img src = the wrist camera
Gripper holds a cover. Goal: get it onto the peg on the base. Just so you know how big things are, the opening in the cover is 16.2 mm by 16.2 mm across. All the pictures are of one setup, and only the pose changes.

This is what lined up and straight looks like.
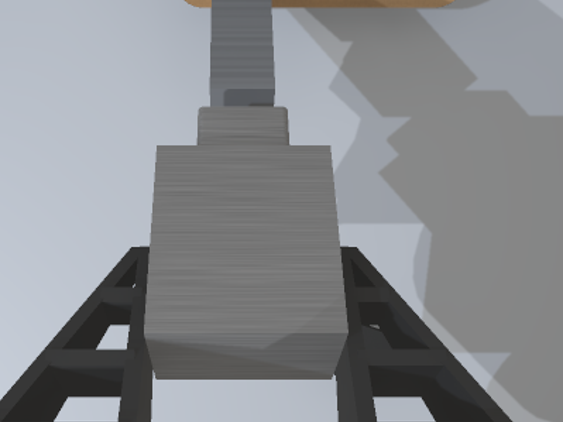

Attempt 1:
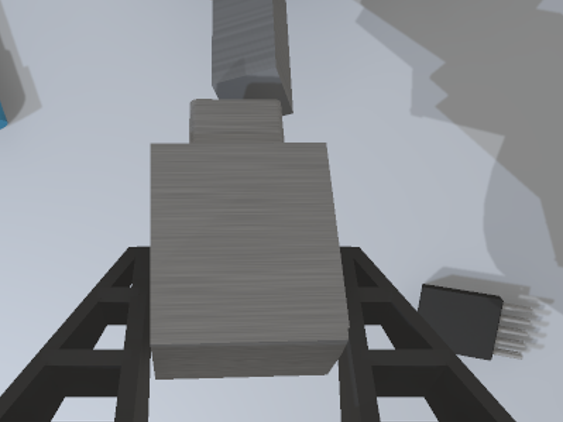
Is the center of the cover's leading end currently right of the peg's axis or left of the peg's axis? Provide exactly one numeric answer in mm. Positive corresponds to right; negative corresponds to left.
-5.0

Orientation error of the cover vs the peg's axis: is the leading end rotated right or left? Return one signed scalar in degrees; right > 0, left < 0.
-2

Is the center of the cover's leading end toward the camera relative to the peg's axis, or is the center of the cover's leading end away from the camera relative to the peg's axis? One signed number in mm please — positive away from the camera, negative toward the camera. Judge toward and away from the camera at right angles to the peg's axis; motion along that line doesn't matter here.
2.3

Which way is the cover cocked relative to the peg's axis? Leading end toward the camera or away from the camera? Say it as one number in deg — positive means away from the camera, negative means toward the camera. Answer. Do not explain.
-5

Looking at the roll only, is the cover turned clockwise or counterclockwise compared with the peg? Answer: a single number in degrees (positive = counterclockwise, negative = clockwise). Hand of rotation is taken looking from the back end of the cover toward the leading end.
-23
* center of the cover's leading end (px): (232, 127)
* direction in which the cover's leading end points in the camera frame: [-0.05, -0.91, 0.40]

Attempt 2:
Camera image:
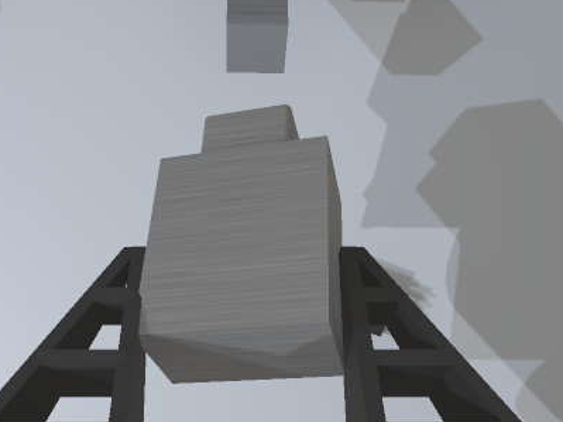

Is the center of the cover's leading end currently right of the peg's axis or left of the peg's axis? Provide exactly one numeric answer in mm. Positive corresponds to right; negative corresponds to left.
0.2

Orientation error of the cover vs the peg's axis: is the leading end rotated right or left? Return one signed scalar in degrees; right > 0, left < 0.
2

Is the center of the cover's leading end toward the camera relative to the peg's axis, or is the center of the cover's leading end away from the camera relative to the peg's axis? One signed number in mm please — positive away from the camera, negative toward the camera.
2.7

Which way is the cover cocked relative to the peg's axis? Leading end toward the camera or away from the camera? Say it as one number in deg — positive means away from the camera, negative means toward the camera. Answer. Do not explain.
1

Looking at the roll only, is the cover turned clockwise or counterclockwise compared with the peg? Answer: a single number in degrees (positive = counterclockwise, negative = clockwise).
15
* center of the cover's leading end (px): (256, 140)
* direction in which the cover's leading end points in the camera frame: [0.07, -0.85, 0.52]

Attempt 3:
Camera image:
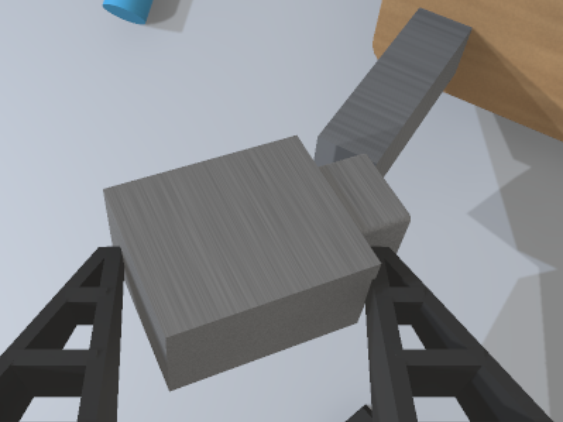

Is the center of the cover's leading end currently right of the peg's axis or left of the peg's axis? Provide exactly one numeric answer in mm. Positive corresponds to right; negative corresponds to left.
12.4

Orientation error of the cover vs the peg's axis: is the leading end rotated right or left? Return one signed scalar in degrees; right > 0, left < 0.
34

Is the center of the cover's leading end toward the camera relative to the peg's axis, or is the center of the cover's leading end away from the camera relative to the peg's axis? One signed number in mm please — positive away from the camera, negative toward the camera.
-6.0

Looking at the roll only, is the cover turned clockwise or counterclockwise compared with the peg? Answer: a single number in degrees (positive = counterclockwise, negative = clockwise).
0
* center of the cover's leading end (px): (377, 213)
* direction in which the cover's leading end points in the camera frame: [0.92, -0.31, 0.25]

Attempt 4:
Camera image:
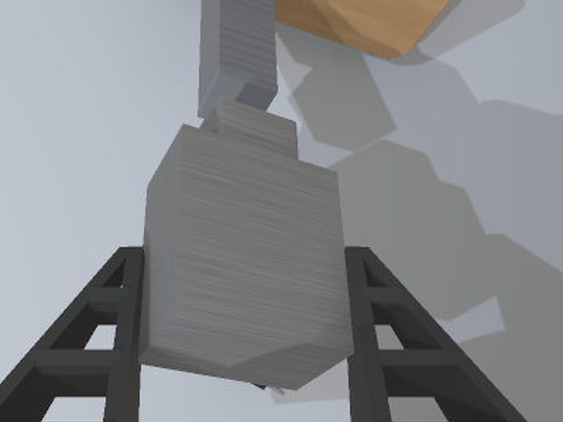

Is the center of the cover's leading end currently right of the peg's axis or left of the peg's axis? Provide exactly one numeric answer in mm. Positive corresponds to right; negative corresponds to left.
0.8

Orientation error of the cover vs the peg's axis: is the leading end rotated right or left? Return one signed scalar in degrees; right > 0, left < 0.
0

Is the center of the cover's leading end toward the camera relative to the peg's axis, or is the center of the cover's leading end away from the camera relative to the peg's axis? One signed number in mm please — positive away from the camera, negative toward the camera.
-2.0

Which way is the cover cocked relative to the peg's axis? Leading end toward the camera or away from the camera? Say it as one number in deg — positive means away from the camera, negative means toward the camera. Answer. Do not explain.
0

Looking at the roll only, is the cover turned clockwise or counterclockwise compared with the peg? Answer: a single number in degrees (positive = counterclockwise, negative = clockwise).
-3
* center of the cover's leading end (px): (240, 136)
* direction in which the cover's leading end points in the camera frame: [0.00, -0.87, 0.49]

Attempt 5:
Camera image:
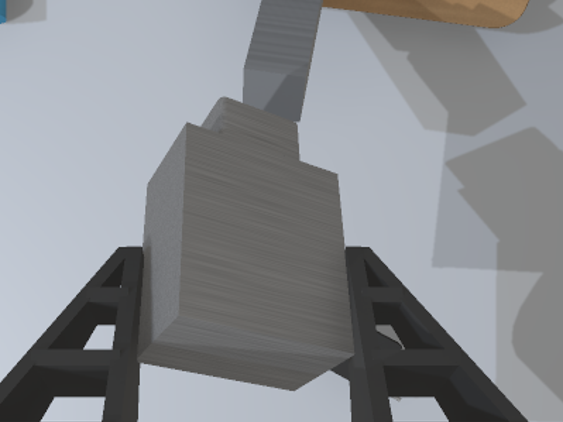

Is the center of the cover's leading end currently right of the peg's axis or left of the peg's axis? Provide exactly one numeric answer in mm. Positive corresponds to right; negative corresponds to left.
-5.3

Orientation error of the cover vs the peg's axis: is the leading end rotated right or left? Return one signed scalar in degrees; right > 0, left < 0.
-11

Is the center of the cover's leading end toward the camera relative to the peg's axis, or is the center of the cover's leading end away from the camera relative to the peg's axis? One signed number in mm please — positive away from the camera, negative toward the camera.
-2.1

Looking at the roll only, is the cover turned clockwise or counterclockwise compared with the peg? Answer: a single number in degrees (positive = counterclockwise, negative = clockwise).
-27
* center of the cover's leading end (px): (241, 136)
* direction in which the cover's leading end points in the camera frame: [0.00, -0.87, 0.49]

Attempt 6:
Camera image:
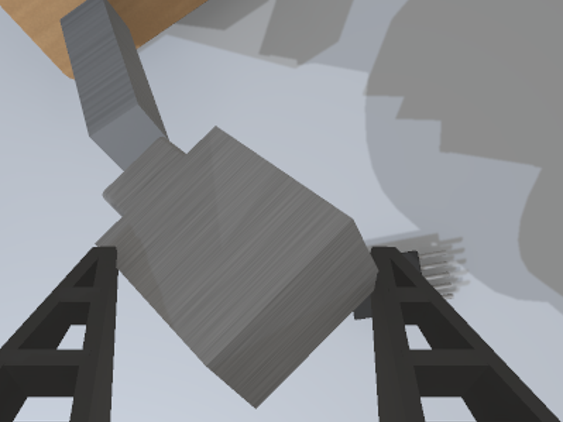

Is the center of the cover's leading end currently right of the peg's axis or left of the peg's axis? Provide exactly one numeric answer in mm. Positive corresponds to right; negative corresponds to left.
1.7

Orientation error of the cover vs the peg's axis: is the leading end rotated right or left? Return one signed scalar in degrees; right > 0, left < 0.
-20

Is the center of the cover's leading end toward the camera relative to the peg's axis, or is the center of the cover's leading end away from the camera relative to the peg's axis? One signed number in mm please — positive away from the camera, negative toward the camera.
-0.1

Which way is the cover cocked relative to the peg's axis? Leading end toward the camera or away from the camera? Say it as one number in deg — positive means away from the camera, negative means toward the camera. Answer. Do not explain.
8

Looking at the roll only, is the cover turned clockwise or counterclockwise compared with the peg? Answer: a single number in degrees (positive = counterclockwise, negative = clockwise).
-3
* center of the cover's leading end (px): (152, 189)
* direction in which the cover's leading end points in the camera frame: [-0.57, -0.53, 0.63]

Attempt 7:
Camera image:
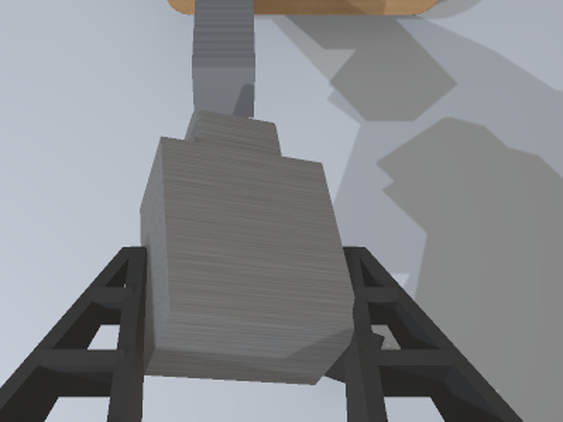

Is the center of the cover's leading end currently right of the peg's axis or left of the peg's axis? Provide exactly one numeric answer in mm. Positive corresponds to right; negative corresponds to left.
0.2

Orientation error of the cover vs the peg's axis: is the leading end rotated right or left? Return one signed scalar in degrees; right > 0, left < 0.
-5

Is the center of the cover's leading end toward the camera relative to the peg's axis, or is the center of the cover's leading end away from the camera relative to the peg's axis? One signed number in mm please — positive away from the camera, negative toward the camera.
4.3

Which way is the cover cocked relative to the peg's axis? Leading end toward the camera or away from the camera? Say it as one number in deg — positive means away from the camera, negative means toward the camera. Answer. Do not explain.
0

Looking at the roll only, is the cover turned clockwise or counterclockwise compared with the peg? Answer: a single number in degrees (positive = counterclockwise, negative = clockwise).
-17
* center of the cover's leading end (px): (224, 147)
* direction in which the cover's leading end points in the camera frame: [-0.09, -0.82, 0.57]
